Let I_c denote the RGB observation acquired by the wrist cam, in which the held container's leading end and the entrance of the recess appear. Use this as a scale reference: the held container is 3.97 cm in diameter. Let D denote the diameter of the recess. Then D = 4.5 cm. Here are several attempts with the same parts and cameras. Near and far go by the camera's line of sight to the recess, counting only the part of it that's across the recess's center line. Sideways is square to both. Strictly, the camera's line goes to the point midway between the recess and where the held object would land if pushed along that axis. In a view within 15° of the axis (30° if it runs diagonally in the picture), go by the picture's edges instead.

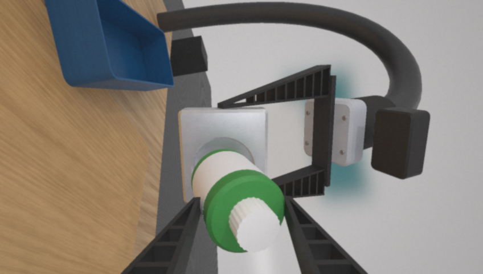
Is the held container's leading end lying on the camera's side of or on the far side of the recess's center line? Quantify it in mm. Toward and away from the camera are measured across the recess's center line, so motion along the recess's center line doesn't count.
Camera's side, 3 mm
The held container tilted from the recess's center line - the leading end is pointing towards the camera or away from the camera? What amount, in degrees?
Away, 4 deg
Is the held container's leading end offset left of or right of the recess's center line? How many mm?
0 mm
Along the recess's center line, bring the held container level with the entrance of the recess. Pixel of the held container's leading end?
(224, 163)

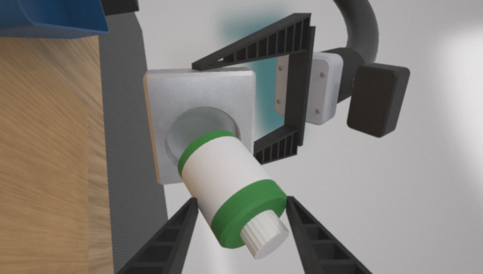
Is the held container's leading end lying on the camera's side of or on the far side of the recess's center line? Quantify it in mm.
Far side, 2 mm
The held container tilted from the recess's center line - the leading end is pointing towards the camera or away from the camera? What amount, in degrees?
Towards, 22 deg
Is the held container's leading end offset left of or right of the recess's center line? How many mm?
Right, 1 mm
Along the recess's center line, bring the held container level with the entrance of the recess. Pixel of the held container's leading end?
(205, 145)

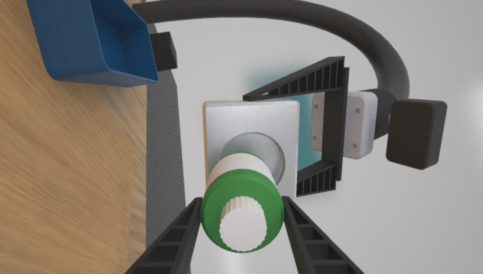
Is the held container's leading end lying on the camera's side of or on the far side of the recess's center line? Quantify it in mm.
Far side, 3 mm
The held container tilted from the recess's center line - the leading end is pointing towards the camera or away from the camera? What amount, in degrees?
Away, 6 deg
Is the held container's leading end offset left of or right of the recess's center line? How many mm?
Left, 10 mm
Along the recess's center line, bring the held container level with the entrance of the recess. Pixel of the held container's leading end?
(238, 175)

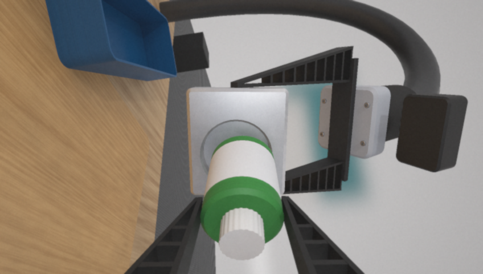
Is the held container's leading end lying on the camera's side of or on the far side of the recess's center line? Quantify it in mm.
Far side, 2 mm
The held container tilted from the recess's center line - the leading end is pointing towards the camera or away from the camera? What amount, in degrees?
Towards, 16 deg
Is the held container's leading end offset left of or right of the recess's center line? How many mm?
Right, 4 mm
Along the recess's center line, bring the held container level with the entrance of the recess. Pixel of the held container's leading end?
(242, 158)

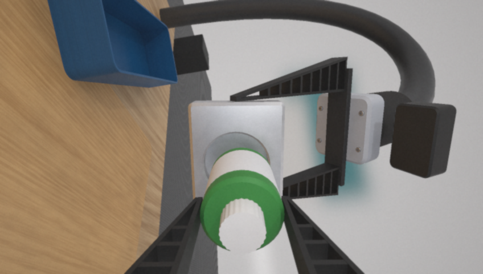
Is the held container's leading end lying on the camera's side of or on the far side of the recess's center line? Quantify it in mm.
Far side, 3 mm
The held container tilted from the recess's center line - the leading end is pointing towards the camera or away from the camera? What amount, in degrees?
0 deg
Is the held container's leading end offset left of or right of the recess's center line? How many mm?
Right, 4 mm
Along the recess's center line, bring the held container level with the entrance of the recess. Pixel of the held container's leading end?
(241, 169)

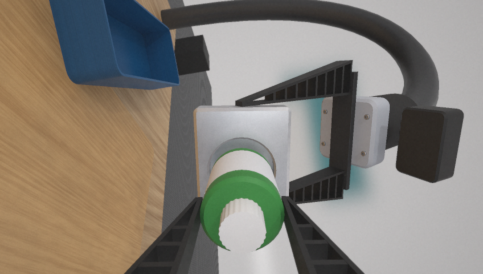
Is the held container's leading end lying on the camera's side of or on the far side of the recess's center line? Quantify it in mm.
0 mm
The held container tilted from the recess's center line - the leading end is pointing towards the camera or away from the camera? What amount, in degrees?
0 deg
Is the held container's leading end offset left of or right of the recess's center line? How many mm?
0 mm
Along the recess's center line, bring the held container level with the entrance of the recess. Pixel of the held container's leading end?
(241, 171)

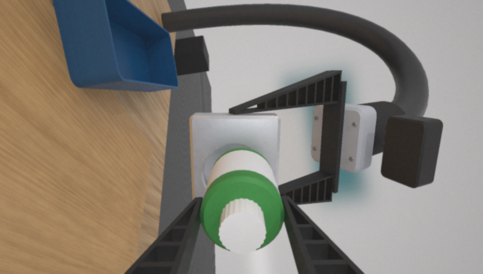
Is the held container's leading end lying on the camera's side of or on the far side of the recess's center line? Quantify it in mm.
Camera's side, 7 mm
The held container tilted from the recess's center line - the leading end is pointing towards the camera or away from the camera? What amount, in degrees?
0 deg
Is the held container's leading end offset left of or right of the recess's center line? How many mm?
Right, 6 mm
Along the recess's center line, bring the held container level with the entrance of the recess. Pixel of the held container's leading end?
(241, 165)

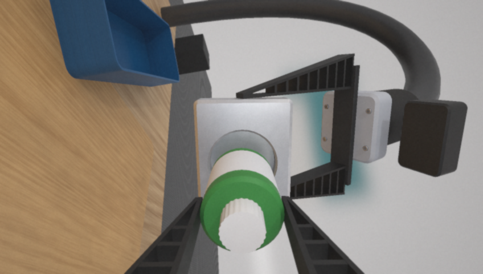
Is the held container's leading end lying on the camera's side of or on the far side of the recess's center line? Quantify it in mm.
Far side, 5 mm
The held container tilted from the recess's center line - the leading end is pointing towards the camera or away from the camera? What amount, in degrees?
0 deg
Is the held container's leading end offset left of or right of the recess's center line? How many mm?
Left, 1 mm
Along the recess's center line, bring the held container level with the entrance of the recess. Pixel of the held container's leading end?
(241, 171)
